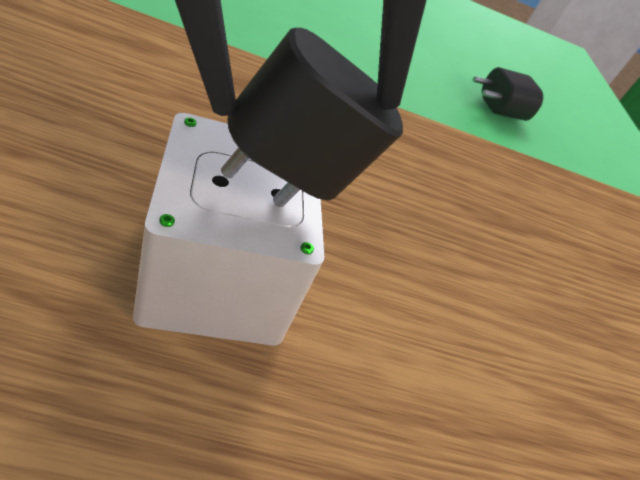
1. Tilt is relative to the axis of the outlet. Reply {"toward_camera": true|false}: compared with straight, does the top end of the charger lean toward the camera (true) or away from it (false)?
{"toward_camera": false}
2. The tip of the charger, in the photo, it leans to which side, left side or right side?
left
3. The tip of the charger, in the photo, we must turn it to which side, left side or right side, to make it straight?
right
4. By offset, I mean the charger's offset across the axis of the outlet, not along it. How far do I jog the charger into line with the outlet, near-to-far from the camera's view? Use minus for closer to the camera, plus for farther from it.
+4.9 mm
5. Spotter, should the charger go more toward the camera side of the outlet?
No
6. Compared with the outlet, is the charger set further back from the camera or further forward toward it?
Further forward
